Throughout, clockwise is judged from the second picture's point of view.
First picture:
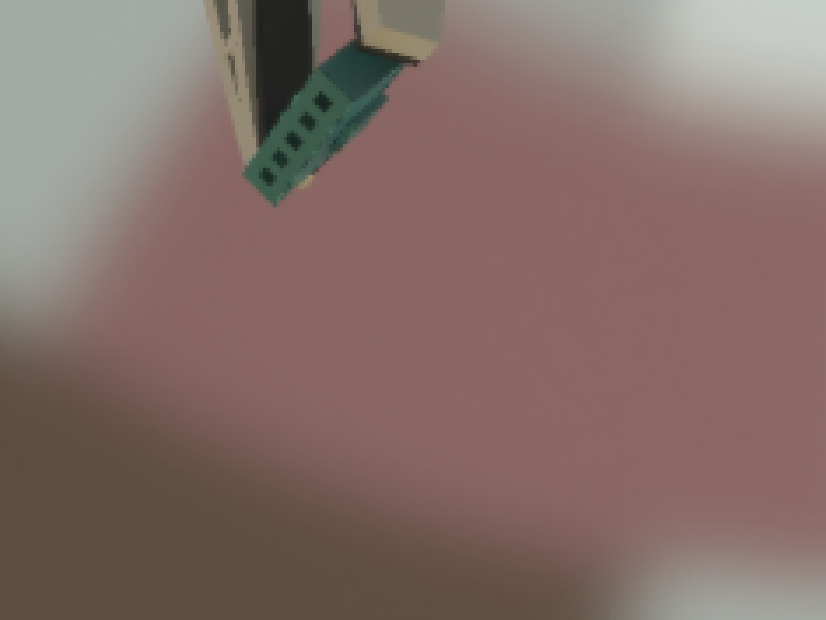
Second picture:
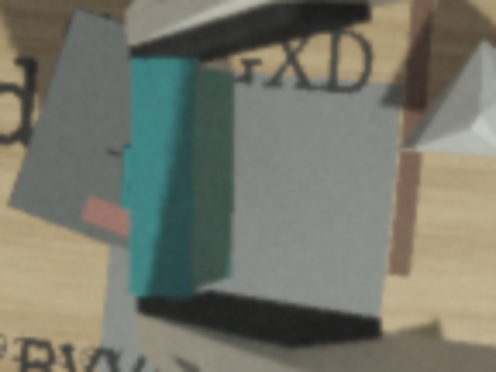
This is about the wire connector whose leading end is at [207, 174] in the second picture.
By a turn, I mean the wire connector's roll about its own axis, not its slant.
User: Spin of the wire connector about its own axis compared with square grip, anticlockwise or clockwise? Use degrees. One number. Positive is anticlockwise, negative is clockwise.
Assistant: -3
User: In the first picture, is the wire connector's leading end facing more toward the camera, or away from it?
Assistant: Toward
